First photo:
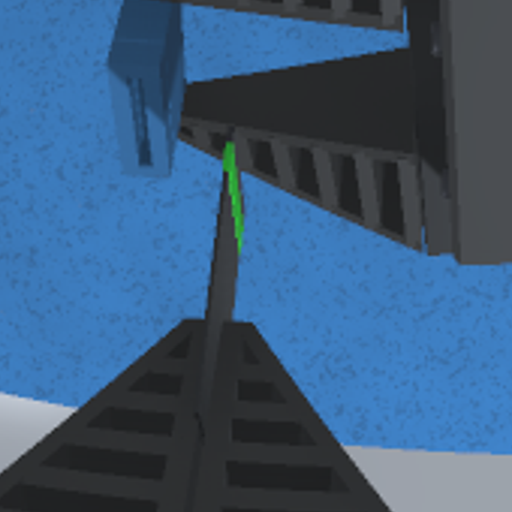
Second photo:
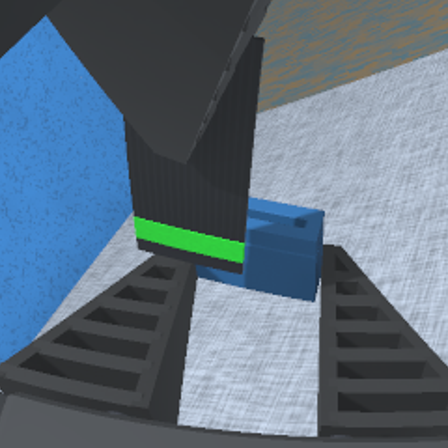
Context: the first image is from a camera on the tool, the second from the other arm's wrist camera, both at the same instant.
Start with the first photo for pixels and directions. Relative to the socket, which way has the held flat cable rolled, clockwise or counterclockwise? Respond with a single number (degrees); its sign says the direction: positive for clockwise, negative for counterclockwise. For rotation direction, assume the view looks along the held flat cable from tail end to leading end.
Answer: -4.4

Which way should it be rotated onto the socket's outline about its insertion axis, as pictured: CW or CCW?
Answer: CW

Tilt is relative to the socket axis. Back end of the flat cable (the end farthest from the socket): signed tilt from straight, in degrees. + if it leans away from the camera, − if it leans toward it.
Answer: -6.1°

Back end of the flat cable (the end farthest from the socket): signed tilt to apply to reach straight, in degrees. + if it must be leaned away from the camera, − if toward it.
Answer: 6.1°

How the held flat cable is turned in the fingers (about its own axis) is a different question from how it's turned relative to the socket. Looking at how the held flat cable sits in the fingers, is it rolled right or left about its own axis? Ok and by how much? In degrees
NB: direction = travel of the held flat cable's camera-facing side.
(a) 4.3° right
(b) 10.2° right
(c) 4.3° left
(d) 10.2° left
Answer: c

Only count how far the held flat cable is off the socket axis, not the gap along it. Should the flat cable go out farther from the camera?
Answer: No

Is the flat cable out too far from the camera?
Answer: Yes

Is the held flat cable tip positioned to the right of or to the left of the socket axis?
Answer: Right

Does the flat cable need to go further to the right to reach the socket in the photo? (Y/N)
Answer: N

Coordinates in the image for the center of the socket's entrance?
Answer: (139, 124)

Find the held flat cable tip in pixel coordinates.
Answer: (237, 170)

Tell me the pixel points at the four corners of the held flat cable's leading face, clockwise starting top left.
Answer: (228, 126), (235, 126), (245, 211), (239, 211)

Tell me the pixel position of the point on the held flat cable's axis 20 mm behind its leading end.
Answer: (226, 261)

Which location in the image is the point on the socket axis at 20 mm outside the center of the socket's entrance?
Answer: (120, 222)

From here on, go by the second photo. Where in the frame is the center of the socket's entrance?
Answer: (254, 213)

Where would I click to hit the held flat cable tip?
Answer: (189, 260)

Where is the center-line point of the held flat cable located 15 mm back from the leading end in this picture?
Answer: (188, 211)

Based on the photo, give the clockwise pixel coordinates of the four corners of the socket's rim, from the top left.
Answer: (206, 199), (306, 219), (304, 227), (203, 206)

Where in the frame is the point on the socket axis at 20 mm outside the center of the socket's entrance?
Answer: (249, 143)

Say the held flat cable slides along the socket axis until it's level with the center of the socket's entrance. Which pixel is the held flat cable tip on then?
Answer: (190, 265)

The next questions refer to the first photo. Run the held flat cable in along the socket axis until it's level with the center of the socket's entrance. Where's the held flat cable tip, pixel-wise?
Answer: (237, 163)

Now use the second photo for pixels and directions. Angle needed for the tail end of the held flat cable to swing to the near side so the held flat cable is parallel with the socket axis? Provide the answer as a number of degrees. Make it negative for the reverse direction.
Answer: -2.3

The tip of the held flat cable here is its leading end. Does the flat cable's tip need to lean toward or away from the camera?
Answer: It needs to lean toward the camera.
